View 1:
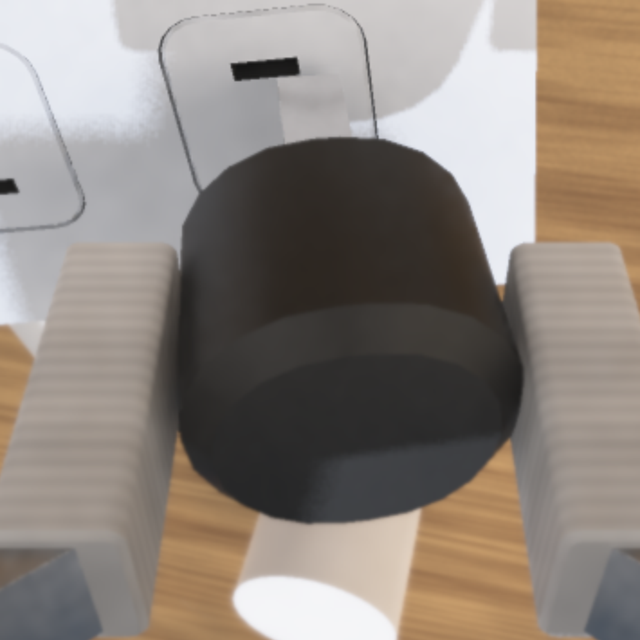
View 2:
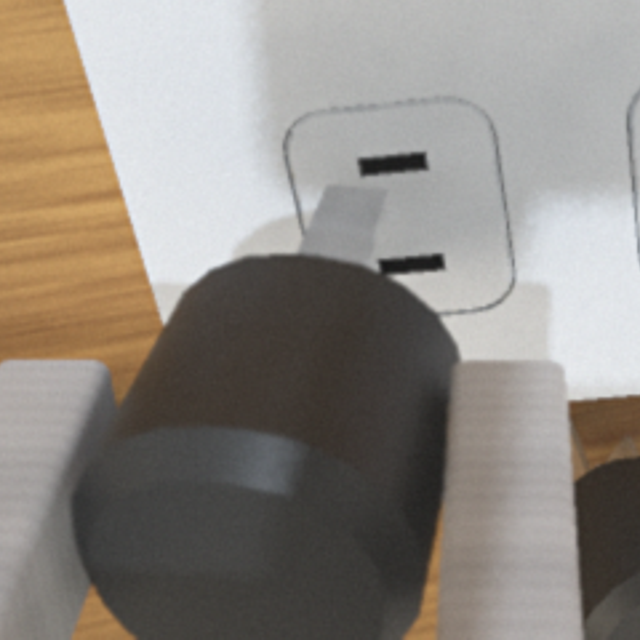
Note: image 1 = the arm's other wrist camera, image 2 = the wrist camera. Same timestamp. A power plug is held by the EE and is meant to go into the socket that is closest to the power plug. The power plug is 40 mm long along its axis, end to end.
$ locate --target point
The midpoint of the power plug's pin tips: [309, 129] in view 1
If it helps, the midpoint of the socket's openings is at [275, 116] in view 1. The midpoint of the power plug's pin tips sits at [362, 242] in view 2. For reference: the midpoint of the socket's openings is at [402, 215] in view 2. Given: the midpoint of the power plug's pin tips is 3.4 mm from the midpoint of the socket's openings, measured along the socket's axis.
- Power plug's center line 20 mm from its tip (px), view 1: [330, 262]
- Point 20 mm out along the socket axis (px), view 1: [264, 247]
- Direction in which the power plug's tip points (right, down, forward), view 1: [-0.12, -0.63, 0.77]
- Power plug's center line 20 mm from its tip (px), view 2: [309, 385]
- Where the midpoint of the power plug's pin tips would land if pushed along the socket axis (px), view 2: [366, 222]
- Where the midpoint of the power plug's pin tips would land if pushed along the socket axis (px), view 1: [310, 110]

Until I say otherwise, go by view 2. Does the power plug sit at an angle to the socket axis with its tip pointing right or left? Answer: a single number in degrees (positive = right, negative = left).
7

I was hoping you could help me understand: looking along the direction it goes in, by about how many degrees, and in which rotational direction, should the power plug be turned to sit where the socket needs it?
7° counterclockwise

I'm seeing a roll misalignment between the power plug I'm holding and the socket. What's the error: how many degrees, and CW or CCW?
7° CW

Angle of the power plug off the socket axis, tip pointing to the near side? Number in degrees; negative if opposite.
2

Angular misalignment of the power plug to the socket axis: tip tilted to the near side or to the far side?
Near side

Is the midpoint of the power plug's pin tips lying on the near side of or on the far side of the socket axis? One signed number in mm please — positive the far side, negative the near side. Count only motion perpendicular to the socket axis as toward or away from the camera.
1.5

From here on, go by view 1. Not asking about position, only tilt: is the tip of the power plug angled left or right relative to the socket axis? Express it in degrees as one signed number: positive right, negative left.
-7

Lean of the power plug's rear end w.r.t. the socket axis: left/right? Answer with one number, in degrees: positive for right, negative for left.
7
